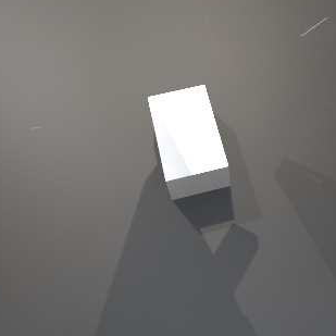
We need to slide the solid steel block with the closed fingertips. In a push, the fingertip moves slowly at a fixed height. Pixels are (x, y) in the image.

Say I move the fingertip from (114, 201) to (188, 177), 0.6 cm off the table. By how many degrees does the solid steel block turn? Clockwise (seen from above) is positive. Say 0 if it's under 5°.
-31
